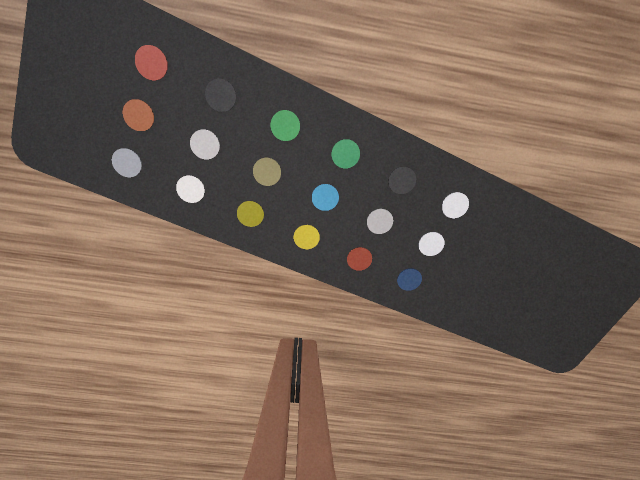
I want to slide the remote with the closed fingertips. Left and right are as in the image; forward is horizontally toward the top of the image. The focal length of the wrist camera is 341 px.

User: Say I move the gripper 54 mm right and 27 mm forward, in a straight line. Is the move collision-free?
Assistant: No

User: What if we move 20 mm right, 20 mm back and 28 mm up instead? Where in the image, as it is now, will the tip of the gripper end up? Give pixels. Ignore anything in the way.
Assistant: (368, 469)

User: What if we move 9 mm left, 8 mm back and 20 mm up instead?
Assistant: (263, 414)
